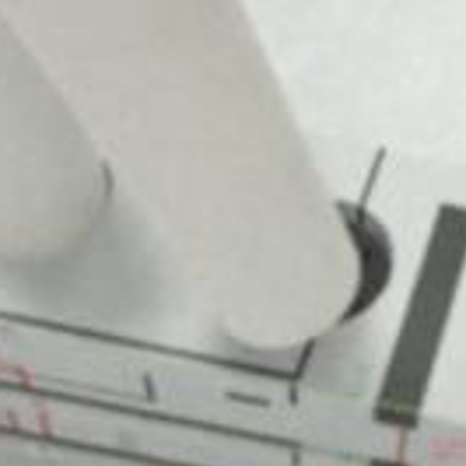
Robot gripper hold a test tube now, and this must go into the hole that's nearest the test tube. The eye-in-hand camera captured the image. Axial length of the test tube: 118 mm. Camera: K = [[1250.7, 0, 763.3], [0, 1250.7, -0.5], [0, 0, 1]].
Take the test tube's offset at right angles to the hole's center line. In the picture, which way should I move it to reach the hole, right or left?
right

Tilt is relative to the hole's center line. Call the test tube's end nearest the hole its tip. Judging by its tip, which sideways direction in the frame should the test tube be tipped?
Left

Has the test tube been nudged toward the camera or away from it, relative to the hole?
Toward it

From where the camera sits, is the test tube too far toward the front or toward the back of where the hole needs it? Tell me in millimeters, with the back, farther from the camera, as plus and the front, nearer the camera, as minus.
-6.0 mm

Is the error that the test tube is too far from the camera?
No
